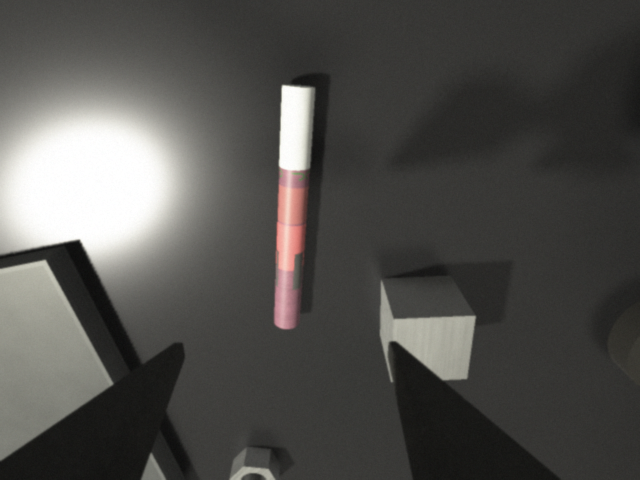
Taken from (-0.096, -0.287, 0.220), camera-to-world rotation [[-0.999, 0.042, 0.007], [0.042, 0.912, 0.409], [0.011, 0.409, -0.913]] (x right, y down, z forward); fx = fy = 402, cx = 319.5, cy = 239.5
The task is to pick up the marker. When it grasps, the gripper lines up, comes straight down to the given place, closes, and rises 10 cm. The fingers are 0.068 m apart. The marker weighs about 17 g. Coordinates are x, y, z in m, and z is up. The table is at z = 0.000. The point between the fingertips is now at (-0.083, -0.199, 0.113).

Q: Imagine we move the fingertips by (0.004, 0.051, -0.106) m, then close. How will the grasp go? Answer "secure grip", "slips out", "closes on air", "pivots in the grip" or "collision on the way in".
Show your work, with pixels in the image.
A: Open fingertips: (242, 303) and (350, 303)
Their height above the table: 0.007 m
Way in: clear.
The fingers overlap it by 0.009 m from their tips.
Width at the pads: 0.015 m
Once gripped, the pads press on it head-on.
Weight: about 17 g
Center of mass: (292, 218), 0.058 m horizontally from the middle of where it's gripped
The pads can hold that.
Answer: secure grip
